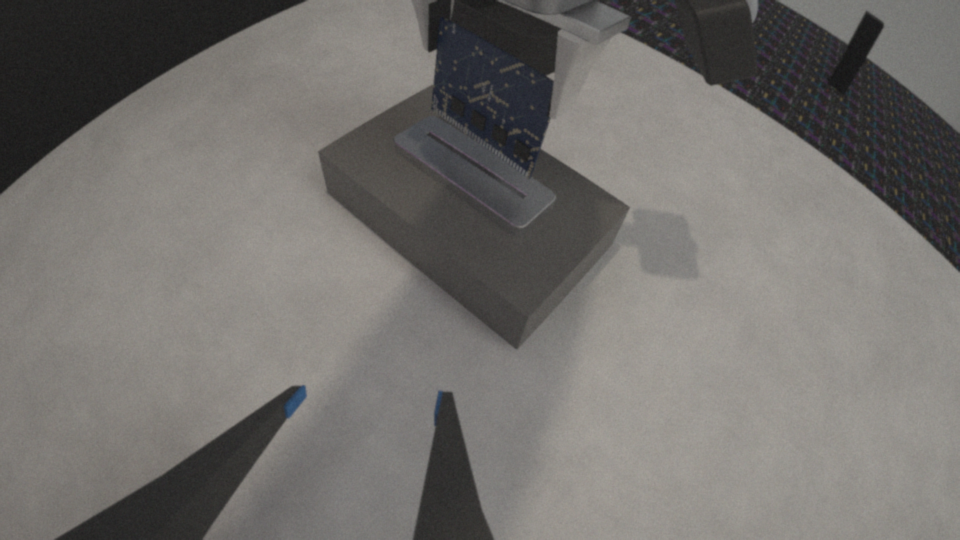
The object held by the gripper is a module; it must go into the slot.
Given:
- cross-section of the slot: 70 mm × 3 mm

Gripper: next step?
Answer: Tilt the module's upper end 4° left and 3° away from the camera, pivoting on its lower end. Move the module 1.4 mm left and 1.6 mm towards the camera. Then slide it straight in.
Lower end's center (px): (478, 141)
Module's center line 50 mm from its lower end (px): (493, 63)
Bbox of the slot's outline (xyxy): [426, 131, 526, 198]
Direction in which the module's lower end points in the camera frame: [-0.14, 0.51, 0.85]
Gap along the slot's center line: 13.6 mm
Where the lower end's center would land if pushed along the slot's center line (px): (476, 160)
